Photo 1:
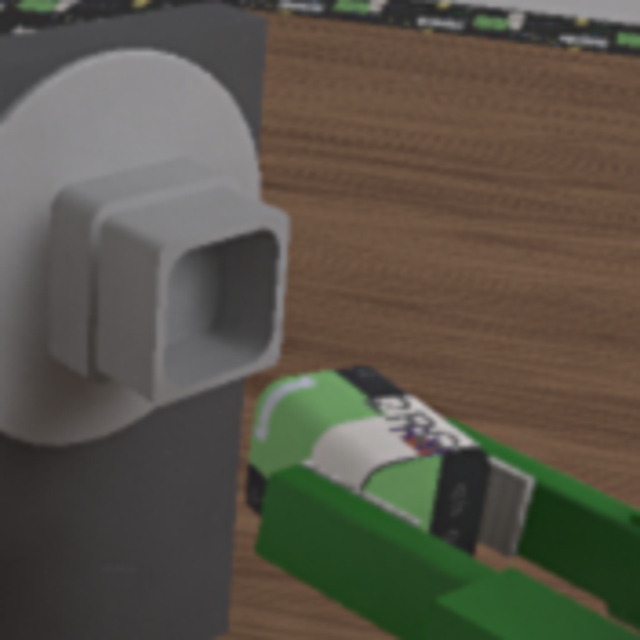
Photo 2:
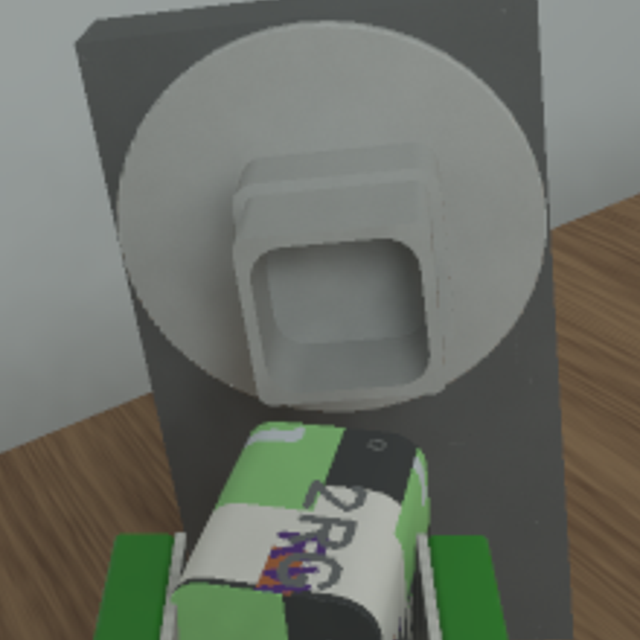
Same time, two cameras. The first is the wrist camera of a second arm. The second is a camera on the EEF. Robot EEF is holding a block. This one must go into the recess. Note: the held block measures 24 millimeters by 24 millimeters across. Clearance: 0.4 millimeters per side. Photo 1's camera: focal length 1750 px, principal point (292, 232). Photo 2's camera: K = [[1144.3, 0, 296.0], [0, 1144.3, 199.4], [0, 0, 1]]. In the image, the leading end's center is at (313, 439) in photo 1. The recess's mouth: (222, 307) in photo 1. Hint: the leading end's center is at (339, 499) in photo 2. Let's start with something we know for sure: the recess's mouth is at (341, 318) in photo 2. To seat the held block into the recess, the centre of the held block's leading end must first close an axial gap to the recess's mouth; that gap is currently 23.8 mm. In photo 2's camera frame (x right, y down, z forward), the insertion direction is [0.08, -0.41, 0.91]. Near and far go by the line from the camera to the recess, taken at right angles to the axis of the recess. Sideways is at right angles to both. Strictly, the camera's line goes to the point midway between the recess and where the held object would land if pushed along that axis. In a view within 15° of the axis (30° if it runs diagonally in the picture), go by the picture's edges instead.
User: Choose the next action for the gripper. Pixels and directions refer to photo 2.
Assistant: Tilt the block's back end 11° to the right and 3° toward the viewer, pivoting on its leading end. Roll it 3° anticlockwise, as seen from its back end. Move the block 1.8 mm to the left and 13.8 mm toward the viewer. Then slide it straight in.

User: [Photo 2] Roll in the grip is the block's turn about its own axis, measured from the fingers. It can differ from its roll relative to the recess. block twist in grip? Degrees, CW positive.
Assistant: -6°

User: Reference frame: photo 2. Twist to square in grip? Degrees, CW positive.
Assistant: +6°

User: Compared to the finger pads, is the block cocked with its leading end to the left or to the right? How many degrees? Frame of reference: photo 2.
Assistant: right, 15°
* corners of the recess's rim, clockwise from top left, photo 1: (168, 254), (281, 222), (272, 356), (162, 394)
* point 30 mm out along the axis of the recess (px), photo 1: (351, 373)
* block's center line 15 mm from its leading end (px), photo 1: (366, 483)
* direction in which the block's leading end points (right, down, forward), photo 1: [-0.54, -0.36, 0.76]
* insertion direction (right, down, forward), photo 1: [-0.69, -0.31, 0.65]
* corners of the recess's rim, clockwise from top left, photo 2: (244, 250), (417, 235), (433, 383), (270, 395)
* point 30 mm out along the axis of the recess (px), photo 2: (330, 441)
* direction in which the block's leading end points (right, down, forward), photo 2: [0.27, -0.44, 0.86]
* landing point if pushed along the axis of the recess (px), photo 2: (346, 398)
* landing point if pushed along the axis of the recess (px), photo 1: (214, 384)
